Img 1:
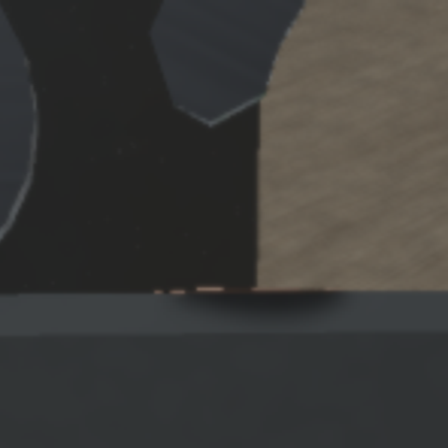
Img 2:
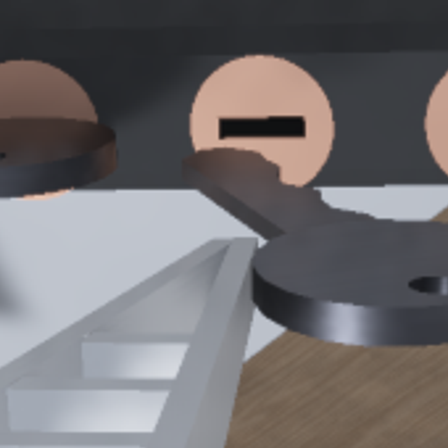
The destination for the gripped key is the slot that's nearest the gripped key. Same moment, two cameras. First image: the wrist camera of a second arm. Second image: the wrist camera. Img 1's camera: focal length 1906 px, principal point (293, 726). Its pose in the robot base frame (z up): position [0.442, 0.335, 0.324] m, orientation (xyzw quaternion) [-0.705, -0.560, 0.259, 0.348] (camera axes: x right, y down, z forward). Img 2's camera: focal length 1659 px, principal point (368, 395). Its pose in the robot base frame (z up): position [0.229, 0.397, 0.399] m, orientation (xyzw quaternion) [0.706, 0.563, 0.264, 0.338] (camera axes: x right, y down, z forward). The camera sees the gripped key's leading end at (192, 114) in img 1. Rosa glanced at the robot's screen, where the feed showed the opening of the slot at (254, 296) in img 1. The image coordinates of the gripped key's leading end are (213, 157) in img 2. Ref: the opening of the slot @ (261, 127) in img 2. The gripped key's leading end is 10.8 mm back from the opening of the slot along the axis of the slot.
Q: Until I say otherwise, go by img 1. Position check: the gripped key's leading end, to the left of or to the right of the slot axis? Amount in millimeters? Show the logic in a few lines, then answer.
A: Leading end at (192, 114), slot at (254, 296)
Gap along the axis ≈ 10.8 mm
Pushed straight in, it lands at (195, 296)
Its miss has a component of 58.3 px to the left
Scale that way ≈ 16.2 px/mm
Offset = 58.3 / 16.2 = 3.6 mm
Answer: 3.6 mm left
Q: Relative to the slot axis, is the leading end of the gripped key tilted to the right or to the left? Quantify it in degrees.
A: 27 degrees left
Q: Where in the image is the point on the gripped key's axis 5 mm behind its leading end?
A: (228, 36)
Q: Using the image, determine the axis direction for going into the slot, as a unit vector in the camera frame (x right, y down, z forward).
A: [0.01, 0.99, 0.16]
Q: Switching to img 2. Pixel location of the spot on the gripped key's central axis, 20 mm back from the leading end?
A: (294, 211)
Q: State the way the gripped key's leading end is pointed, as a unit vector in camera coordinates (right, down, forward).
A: [-0.42, -0.35, 0.84]
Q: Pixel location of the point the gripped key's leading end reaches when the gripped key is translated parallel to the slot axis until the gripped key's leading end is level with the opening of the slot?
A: (226, 132)
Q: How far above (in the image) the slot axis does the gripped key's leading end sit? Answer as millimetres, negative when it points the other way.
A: -0.6
